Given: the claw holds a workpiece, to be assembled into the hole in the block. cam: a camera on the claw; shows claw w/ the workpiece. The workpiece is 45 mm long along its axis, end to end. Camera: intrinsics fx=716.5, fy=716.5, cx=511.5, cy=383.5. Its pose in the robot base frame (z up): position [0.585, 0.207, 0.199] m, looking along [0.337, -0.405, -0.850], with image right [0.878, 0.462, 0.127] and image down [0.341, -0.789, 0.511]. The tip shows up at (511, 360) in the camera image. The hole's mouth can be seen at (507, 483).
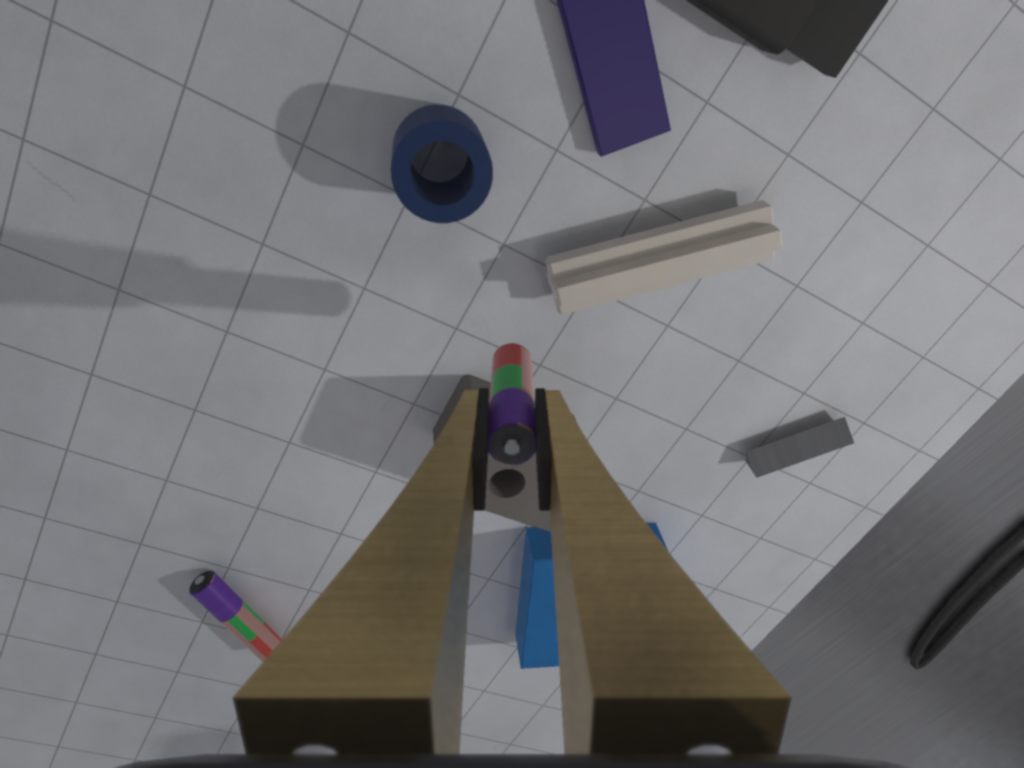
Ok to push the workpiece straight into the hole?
Not yet. Swing the workpiece's back end 6 degrees to the right and 7 degrees further from the camera, pivoting on its tip. Shift the workpiece 8.8 mm to the left and 43.6 mm further from the camera. Then guide it straight in.
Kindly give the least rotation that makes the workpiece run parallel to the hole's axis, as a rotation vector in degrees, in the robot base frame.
[2, 9, 0]
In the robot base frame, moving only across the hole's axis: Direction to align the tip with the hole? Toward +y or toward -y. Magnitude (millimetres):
-y, 39.8 mm
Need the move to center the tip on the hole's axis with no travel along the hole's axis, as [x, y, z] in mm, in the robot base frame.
[19.9, -39.8, 0.0]
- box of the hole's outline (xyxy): [488, 468, 525, 498]
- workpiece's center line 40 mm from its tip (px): (511, 435)
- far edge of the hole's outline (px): (510, 497)
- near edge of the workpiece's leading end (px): (508, 343)
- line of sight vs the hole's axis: 39 degrees
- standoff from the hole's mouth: 4.1 mm
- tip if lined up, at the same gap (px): (508, 492)
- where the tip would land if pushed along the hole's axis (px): (510, 353)
